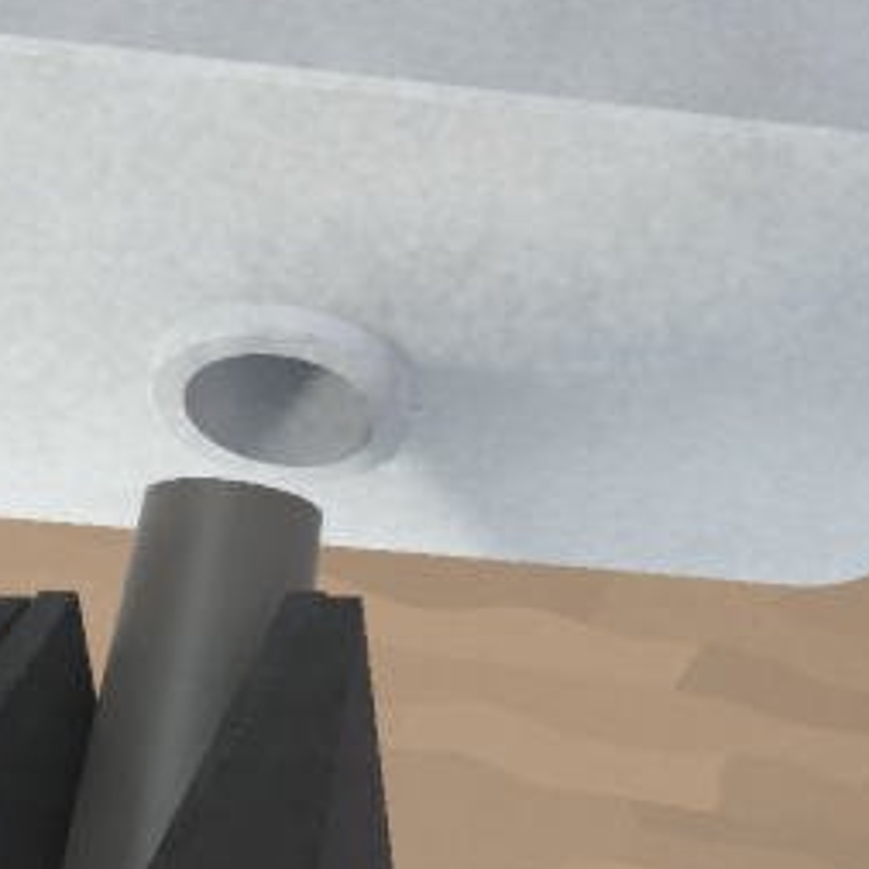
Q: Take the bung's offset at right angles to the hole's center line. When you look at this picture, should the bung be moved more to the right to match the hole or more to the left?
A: right

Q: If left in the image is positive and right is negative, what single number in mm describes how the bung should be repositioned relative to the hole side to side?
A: -1.5 mm

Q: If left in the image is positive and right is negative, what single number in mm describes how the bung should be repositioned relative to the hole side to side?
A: -1.5 mm

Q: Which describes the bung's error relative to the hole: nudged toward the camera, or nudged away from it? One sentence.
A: It's nudged toward the camera.

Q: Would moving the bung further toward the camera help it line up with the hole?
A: No

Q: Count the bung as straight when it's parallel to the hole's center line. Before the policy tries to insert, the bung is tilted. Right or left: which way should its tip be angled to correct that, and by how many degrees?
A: Right, 3 degrees

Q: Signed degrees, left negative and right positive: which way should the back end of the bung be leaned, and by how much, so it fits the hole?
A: -3°

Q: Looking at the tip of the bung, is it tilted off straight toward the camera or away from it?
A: Toward

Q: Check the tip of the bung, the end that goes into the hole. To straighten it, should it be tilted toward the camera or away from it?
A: Away from it
